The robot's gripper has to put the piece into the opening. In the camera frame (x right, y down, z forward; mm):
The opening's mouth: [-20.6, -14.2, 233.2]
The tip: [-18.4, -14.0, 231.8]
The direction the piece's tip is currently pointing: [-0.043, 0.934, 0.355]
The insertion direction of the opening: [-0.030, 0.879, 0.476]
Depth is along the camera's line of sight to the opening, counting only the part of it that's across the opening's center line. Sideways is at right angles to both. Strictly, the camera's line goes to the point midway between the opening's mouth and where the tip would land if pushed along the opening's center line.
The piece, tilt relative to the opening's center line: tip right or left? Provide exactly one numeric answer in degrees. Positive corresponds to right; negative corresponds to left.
-1.3
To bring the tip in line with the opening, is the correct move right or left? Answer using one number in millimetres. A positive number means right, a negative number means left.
-2.1
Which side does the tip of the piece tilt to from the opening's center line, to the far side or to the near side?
near side
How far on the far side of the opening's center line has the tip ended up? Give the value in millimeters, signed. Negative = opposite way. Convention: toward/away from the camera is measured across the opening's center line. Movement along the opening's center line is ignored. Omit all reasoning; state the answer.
-1.5
